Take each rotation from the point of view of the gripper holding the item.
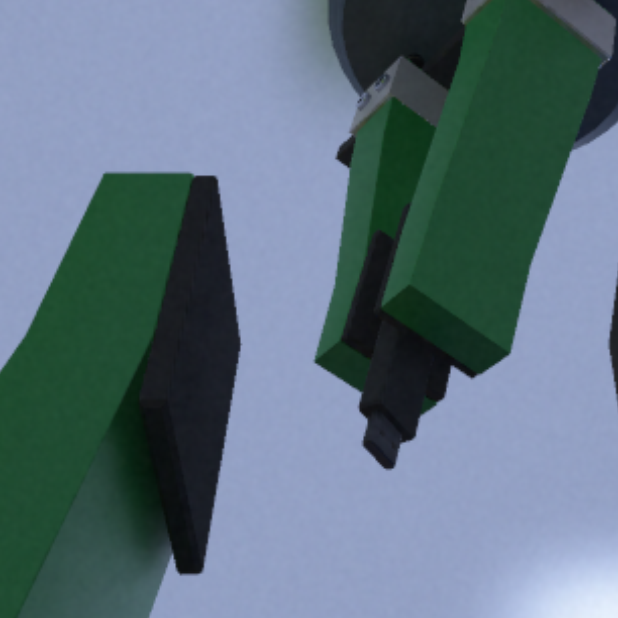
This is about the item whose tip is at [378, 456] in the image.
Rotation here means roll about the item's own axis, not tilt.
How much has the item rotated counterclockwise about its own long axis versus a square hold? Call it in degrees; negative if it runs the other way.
19
